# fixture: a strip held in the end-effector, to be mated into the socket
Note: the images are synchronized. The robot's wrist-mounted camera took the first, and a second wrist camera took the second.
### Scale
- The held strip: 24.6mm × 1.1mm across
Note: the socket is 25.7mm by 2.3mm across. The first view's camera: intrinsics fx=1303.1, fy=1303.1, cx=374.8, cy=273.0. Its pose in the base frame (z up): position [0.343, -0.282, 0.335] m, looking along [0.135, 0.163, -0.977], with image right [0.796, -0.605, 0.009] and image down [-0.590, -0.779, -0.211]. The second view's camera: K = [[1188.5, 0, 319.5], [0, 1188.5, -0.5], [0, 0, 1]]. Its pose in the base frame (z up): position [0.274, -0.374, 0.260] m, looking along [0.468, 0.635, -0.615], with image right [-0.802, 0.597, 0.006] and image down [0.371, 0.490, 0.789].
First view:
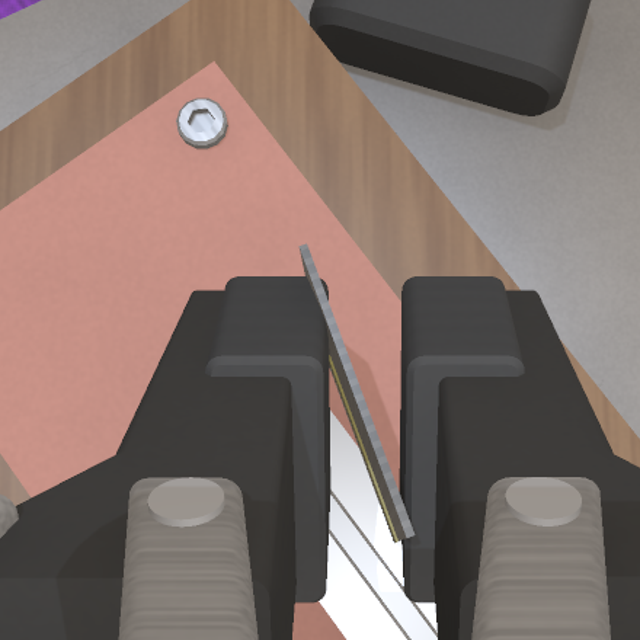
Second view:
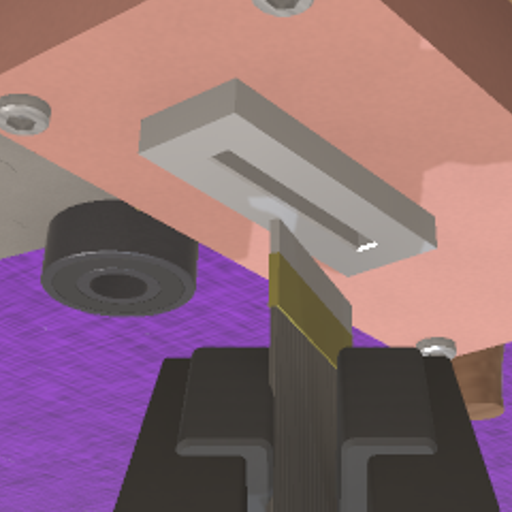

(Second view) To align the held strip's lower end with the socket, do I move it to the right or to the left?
Left
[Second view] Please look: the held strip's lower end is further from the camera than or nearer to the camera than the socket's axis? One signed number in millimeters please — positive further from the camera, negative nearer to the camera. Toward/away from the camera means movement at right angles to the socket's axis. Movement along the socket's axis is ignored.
15
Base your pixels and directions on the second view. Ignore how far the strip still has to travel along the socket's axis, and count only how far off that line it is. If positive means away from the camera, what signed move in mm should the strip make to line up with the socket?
-15 mm
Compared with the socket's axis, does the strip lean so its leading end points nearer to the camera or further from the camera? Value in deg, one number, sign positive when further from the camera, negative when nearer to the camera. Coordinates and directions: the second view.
0
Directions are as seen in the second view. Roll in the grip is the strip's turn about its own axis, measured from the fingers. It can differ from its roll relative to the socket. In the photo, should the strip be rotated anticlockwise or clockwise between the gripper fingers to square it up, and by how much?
It should be rotated 20° clockwise between the fingers.
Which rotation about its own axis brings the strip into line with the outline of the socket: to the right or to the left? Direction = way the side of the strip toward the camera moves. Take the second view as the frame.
Left
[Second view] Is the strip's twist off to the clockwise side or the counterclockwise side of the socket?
clockwise
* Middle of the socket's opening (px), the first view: (374, 571)
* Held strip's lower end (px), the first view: (357, 428)
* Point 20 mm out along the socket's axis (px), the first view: (376, 574)
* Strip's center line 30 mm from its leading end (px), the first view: (355, 393)
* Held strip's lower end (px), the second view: (313, 265)
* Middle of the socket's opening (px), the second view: (297, 204)
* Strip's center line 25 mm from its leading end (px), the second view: (314, 488)
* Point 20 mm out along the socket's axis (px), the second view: (296, 389)
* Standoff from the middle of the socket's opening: 0 mm
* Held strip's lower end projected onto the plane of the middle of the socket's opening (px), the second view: (313, 264)
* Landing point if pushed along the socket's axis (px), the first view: (357, 428)
